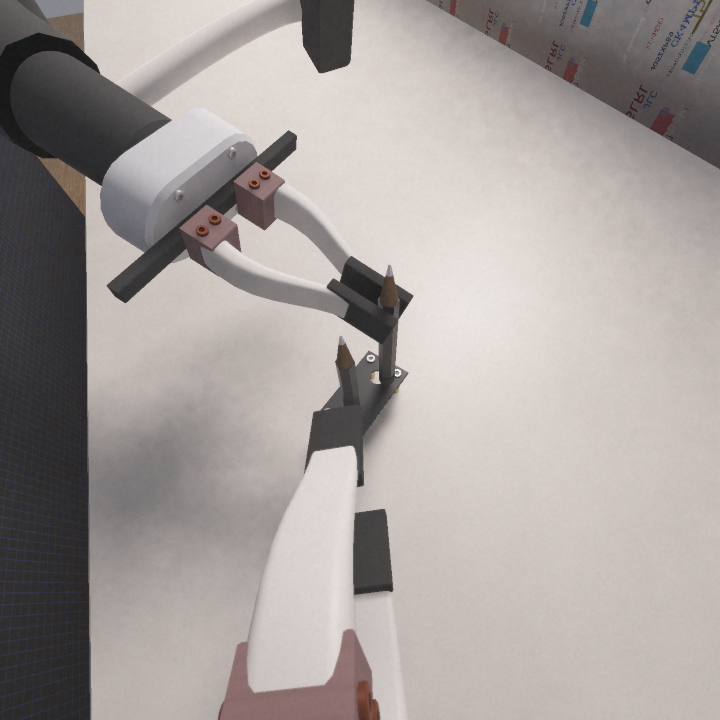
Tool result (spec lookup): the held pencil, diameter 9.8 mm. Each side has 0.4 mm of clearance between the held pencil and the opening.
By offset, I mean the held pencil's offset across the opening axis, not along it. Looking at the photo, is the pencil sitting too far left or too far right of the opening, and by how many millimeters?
Too far right, 6 mm
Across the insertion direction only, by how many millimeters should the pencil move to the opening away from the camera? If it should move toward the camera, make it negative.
+4 mm
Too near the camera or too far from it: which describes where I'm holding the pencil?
Too near the camera.
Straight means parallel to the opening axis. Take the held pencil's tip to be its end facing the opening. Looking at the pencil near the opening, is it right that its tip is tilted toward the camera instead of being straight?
No
